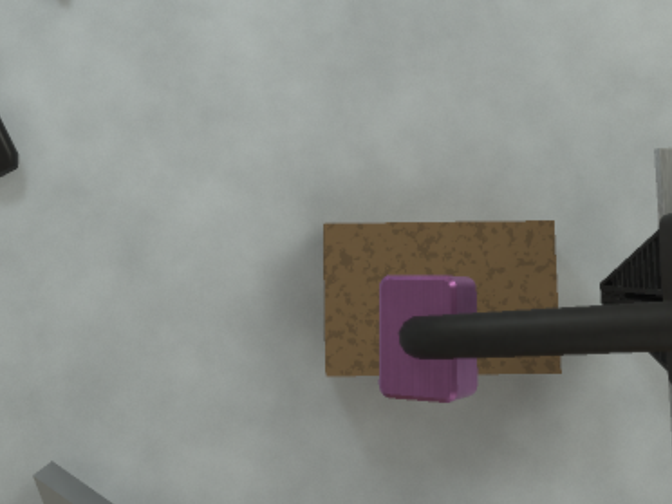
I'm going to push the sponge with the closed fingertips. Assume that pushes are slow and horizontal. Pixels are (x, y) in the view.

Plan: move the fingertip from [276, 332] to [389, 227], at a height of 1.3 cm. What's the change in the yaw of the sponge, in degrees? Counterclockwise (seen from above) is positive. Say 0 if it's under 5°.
-27
